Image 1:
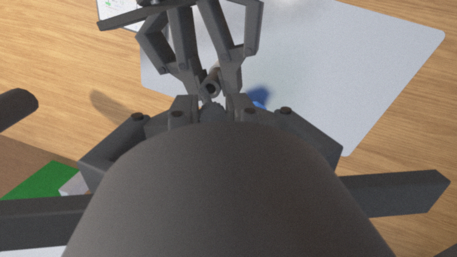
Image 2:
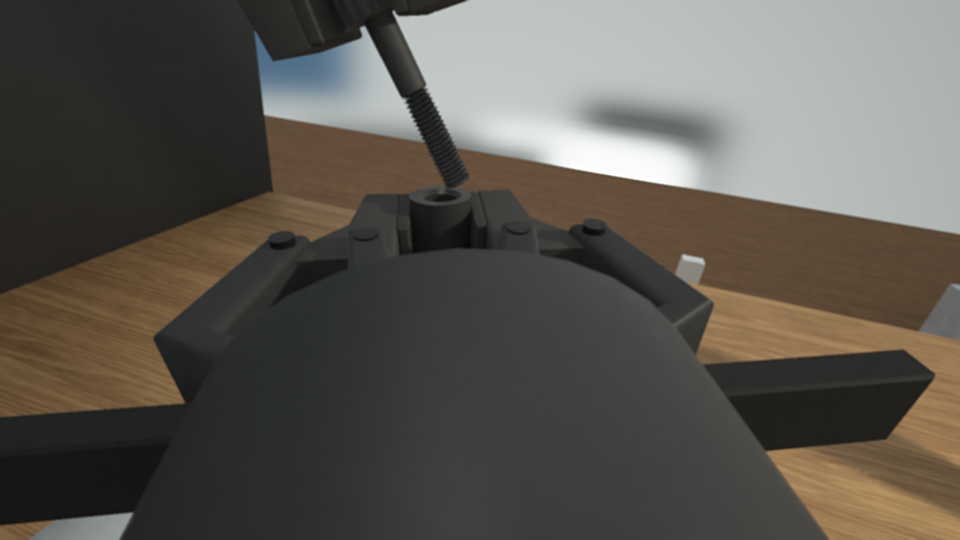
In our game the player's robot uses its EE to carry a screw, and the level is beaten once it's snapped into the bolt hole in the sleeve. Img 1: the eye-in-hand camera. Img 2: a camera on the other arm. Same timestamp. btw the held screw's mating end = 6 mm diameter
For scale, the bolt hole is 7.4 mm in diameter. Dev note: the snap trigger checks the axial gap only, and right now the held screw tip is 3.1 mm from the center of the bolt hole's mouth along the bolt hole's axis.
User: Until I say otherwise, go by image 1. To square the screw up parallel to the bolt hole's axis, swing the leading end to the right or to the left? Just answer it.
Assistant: right
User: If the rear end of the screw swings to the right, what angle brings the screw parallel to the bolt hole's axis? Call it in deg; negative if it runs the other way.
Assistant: -24
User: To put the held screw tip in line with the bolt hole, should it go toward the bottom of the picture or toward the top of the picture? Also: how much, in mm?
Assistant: 0.1 mm down
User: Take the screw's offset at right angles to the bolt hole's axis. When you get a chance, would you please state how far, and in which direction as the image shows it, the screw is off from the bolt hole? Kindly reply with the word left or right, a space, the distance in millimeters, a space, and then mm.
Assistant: left 4.1 mm
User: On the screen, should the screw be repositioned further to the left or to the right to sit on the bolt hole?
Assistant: It should be repositioned further to the right.
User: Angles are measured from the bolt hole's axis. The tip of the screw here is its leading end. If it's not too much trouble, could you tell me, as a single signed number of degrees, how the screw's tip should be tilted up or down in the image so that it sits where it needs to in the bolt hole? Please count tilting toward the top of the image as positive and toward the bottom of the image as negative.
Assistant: +4°
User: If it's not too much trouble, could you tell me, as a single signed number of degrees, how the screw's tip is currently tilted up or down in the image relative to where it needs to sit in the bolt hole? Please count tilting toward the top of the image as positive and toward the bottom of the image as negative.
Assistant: -4°
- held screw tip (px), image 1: x=202, y=90
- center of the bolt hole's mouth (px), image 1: x=210, y=89
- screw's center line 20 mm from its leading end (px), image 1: x=207, y=102
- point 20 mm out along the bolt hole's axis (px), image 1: x=201, y=103
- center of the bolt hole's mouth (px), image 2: x=440, y=195
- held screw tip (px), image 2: x=458, y=182
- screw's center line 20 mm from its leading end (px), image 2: x=415, y=93
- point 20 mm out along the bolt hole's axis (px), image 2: x=437, y=99
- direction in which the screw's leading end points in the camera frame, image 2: [0.41, 0.80, 0.43]
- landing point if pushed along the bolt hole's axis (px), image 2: x=458, y=196
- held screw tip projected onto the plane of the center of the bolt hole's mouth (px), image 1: x=204, y=88
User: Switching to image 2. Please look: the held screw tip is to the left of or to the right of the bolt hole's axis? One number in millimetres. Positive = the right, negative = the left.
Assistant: 4.0
